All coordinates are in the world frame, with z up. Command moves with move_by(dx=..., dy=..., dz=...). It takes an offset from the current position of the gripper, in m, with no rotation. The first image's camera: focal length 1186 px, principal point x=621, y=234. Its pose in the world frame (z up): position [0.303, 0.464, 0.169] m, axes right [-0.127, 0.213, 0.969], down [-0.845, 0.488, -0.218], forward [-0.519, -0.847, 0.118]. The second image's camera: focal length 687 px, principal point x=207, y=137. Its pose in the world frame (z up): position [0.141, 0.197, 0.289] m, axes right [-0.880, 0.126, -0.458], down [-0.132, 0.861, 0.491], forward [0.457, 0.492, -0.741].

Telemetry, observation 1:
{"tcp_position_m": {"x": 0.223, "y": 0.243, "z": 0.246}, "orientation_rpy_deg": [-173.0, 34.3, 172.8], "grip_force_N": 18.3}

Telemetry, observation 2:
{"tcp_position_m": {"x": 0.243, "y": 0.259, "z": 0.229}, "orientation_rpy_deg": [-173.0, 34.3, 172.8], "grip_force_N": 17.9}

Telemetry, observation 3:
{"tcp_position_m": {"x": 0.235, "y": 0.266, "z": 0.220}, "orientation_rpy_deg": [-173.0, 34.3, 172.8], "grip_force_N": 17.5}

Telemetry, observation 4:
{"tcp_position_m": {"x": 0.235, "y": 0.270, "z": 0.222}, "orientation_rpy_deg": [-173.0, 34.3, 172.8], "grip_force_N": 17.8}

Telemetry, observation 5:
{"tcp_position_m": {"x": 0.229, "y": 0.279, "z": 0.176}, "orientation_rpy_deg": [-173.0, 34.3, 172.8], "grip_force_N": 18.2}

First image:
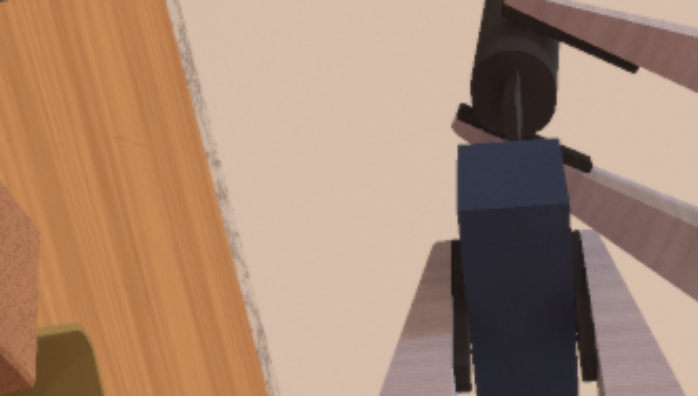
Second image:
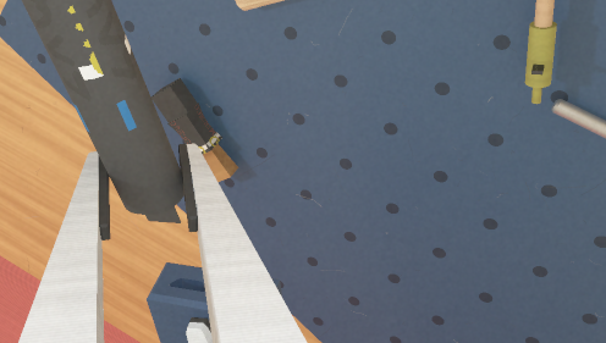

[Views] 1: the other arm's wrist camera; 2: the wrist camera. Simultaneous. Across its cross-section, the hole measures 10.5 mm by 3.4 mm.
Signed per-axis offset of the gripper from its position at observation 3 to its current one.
{"x": -0.006, "y": 0.013, "z": -0.044}
